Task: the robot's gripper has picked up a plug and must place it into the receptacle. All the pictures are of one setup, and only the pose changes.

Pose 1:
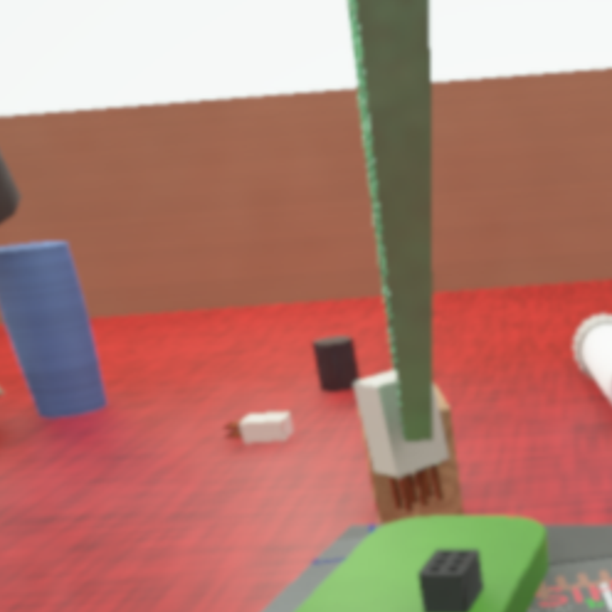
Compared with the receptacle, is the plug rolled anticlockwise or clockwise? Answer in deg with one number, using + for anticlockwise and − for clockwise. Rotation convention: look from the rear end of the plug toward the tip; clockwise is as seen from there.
-37
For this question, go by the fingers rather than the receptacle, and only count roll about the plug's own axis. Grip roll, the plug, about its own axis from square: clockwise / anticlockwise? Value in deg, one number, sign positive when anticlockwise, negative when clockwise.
31
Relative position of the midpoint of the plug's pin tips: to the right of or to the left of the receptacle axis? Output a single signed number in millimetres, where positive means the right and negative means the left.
-3.9
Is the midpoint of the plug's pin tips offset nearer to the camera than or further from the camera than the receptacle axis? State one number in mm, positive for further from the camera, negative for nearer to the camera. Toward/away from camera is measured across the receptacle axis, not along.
1.6
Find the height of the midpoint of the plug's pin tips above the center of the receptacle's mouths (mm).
11.8 mm

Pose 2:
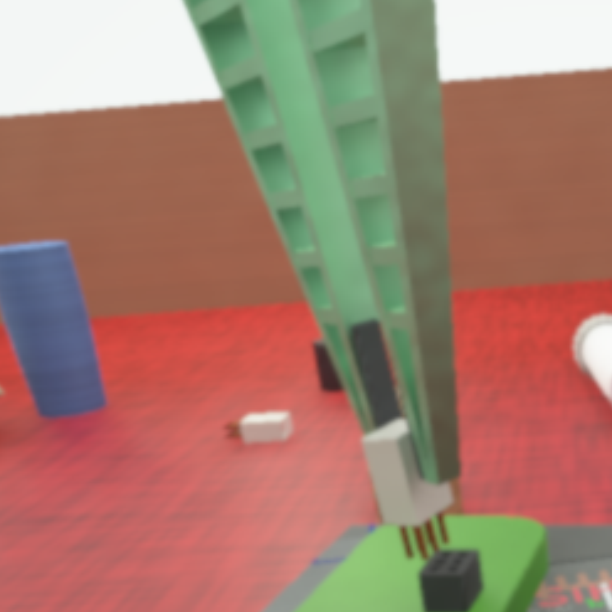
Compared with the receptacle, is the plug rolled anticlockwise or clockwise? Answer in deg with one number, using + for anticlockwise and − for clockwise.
-17
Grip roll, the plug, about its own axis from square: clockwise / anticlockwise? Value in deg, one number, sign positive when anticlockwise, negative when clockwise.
24
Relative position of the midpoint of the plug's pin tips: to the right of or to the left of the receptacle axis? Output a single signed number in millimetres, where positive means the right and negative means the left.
-3.6
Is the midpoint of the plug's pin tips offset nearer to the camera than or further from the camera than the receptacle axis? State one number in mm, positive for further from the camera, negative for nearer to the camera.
-0.2
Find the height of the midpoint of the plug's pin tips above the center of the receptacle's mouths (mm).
2.8 mm

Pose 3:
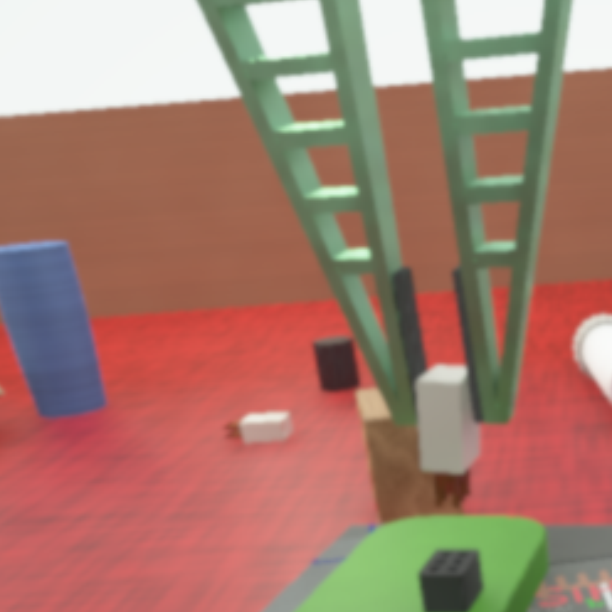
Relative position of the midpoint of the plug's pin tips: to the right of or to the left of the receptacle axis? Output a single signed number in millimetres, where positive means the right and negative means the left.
2.4
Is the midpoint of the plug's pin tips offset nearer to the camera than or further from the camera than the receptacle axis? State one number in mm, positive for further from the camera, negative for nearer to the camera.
2.7
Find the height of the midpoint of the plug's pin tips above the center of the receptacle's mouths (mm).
11.2 mm
